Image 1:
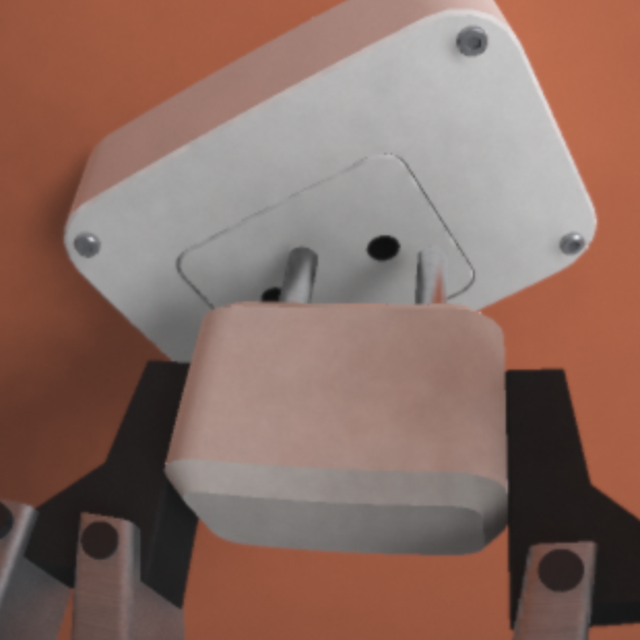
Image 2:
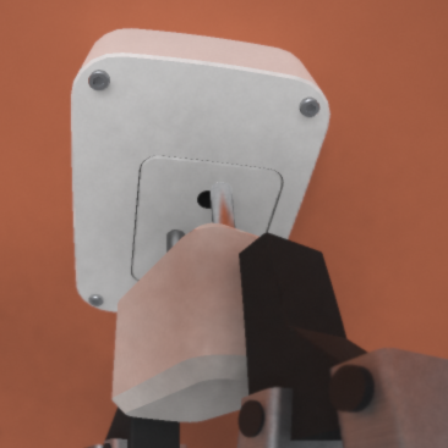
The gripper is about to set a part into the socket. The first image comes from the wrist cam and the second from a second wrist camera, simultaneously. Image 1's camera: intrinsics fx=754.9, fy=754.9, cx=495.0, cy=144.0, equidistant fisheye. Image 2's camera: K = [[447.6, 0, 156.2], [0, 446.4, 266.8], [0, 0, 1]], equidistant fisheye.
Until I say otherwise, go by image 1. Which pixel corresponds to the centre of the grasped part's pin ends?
(367, 254)
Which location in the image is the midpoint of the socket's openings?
(328, 274)
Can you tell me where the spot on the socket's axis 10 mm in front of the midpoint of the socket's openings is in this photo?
(333, 321)
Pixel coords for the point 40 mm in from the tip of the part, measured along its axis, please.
(337, 518)
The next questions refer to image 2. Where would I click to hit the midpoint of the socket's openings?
(201, 232)
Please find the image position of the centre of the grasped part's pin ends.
(196, 212)
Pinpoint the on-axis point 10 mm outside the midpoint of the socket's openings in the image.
(203, 262)
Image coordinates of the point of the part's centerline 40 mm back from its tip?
(201, 397)
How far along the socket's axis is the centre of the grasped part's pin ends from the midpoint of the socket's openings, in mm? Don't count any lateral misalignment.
2.7 mm
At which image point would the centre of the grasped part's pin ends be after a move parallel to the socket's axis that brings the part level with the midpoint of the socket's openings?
(196, 204)
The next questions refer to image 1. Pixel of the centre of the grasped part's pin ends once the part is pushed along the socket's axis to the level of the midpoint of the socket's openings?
(366, 242)
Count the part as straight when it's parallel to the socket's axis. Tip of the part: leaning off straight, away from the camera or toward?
Toward
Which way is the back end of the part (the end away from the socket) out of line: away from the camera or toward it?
Away from the camera
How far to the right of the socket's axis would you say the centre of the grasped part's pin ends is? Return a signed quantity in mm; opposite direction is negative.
+6.1
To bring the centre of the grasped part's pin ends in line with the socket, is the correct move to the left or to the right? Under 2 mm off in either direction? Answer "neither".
Left
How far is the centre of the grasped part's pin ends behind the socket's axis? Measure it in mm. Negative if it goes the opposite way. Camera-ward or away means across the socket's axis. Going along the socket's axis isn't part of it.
-5.4
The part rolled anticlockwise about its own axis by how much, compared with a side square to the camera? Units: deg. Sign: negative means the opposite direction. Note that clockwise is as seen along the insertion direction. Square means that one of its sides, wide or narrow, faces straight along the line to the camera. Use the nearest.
+13
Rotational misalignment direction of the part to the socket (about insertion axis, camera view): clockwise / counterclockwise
clockwise
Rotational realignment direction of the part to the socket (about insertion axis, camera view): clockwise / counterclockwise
counterclockwise
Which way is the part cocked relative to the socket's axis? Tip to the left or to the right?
Right
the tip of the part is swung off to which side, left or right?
right
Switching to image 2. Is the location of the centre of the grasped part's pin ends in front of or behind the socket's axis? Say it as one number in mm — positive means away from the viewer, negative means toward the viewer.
-8.1
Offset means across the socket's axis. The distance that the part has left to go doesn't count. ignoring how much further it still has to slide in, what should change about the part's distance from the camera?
make it farther
